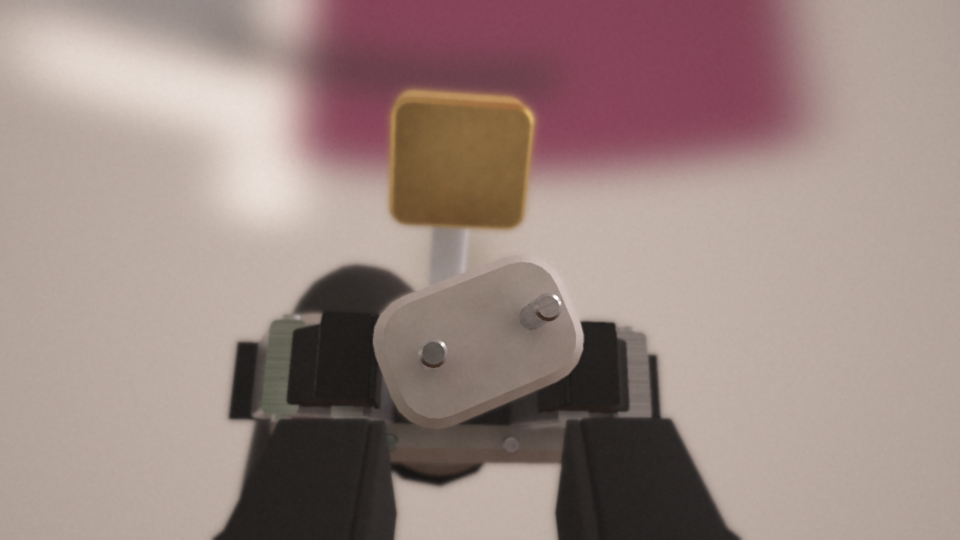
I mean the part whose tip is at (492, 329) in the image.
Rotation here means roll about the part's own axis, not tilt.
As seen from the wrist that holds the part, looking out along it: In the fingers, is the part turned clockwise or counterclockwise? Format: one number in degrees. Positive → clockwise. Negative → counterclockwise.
23.6
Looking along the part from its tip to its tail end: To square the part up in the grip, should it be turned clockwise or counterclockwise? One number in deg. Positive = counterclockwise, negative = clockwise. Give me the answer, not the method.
-23.6
